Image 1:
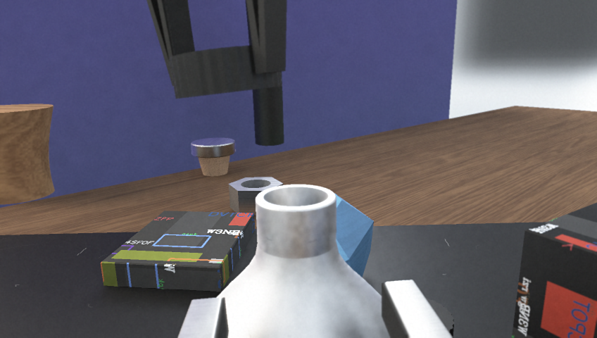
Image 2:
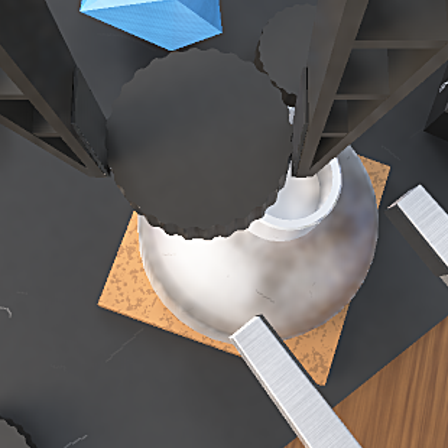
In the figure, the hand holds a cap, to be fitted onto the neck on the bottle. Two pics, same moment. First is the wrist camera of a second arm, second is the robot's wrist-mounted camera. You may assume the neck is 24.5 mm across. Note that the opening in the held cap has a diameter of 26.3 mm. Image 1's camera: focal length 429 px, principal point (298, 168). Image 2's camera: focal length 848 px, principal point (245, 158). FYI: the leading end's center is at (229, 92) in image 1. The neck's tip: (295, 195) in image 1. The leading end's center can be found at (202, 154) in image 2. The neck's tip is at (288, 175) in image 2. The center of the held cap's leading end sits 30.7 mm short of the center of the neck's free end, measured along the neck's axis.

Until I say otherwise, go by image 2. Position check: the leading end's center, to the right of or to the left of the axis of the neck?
Left
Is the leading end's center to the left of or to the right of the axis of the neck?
Left
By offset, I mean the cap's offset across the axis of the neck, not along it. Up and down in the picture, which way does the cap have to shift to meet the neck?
Up
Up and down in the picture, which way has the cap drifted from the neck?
Down
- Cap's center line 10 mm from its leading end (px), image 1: (224, 58)
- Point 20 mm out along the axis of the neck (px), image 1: (294, 130)
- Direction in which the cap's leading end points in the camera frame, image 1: [0.12, 0.97, 0.19]
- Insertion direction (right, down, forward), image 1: [0.02, 0.97, 0.25]
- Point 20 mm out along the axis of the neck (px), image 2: (304, 151)
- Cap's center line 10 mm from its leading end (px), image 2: (199, 138)
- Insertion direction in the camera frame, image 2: [-0.12, 0.26, 0.96]
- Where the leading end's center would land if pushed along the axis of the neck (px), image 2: (193, 191)
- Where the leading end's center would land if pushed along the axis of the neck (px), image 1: (235, 188)
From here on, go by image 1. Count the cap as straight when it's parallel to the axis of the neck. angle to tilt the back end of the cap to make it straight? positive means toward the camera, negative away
+3.9°
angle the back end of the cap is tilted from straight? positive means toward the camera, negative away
-3.9°
